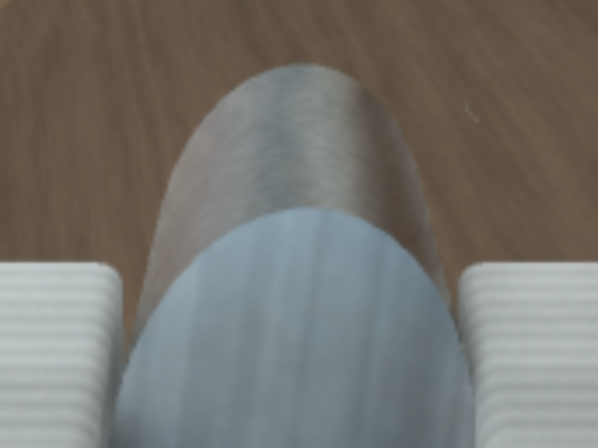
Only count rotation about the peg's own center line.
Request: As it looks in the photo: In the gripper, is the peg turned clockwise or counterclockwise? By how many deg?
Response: clockwise, 8°
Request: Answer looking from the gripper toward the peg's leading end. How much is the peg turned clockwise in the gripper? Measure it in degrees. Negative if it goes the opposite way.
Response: 8
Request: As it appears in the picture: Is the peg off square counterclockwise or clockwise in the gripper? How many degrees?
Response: clockwise, 8°
